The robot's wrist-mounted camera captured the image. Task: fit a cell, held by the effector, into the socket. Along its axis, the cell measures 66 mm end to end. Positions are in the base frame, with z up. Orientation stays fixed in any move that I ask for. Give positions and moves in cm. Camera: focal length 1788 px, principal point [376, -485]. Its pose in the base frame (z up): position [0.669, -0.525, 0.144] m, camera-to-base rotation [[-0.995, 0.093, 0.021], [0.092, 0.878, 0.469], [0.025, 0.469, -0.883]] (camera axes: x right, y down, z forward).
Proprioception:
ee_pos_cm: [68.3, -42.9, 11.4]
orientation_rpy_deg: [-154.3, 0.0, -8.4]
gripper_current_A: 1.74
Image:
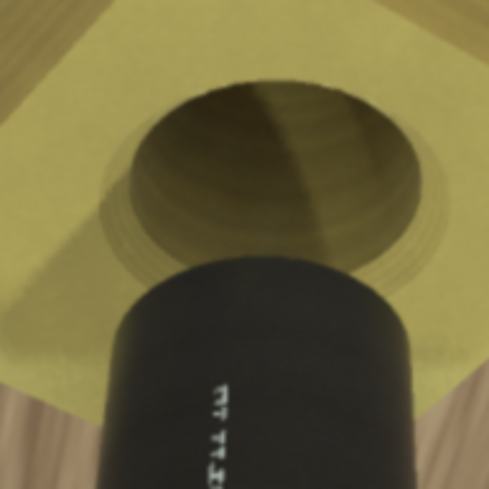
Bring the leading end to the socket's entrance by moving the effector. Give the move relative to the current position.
[0.0, 0.0, -1.1]

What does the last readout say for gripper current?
1.74 A

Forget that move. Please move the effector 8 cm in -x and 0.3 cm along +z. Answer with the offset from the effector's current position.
[-8.0, 0.0, 0.3]
